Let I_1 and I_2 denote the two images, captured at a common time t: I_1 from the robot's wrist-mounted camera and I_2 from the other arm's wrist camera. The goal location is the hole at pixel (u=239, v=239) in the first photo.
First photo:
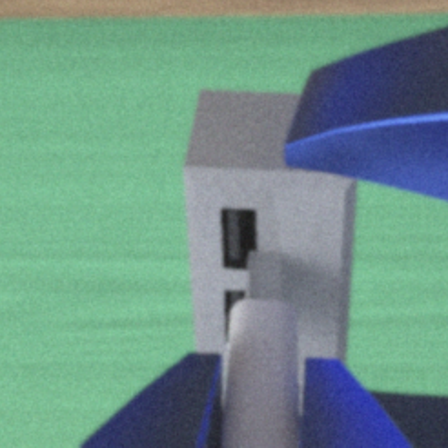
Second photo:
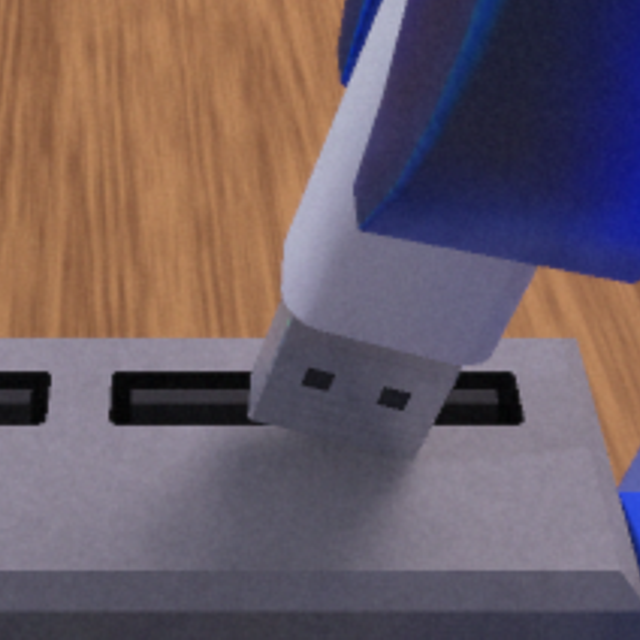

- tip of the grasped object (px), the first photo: [262, 286]
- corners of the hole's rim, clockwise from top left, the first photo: [219, 207], [256, 209], [257, 270], [222, 269]
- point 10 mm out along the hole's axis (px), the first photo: [231, 298]
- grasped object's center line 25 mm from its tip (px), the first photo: [259, 417]
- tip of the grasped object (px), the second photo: [331, 415]
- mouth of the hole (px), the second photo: [432, 397]
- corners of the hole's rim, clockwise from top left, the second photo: [343, 370], [514, 370], [526, 425], [348, 425]
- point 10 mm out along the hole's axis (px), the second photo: [442, 292]
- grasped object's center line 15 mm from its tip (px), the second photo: [399, 269]
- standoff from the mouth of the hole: 2 mm
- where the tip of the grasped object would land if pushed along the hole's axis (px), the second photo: [330, 433]
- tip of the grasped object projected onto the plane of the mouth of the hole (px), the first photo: [263, 277]
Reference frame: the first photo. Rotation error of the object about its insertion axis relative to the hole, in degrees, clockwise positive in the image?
+5
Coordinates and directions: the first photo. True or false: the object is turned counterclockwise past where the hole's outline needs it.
False
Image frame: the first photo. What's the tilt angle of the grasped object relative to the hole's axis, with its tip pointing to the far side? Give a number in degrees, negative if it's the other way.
15
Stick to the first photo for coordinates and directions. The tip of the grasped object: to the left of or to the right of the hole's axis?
right
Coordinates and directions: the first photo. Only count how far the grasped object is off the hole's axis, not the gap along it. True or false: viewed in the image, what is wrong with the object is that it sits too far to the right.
True
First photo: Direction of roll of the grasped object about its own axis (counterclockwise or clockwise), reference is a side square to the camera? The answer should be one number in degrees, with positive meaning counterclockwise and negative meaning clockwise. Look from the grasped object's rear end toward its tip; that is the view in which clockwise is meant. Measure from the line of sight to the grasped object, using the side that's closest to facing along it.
-4
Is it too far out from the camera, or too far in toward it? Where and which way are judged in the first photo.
Too far out from the camera, 7 mm.
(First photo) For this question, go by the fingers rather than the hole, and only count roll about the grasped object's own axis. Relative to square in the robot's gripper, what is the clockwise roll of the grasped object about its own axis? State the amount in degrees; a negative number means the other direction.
4
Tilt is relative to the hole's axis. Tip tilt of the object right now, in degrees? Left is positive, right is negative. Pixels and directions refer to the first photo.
+3°
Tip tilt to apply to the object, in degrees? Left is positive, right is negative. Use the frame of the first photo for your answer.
-3°
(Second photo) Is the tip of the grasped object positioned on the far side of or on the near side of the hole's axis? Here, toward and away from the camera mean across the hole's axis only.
near side
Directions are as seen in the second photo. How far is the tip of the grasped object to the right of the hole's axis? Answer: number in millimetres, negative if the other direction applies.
-7
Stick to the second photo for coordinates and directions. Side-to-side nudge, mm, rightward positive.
7 mm
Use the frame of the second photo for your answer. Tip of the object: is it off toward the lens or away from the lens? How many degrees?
Away from the lens, 2°
